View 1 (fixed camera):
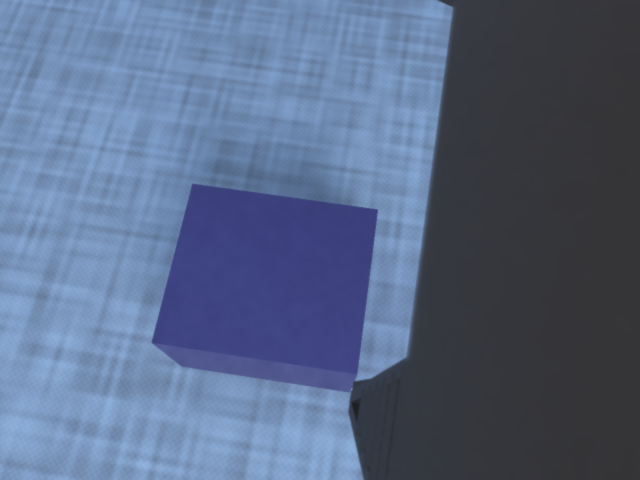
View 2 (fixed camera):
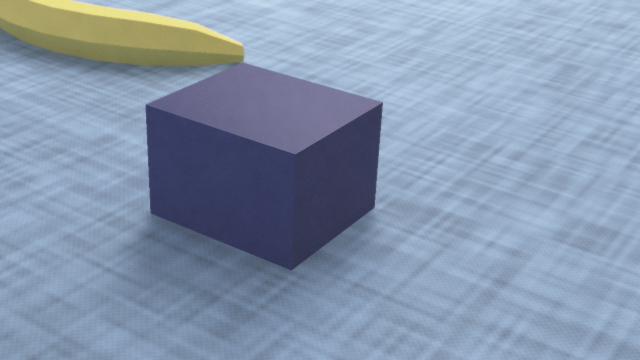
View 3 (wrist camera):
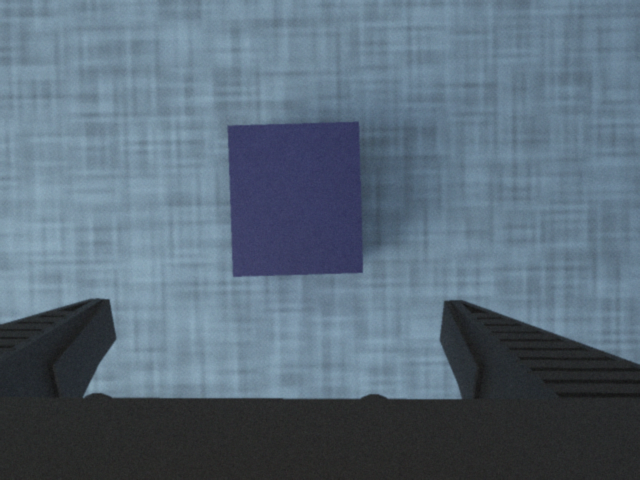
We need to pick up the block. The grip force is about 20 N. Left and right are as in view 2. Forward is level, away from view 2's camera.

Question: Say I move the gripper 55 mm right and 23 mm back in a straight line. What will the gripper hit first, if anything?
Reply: Nothing
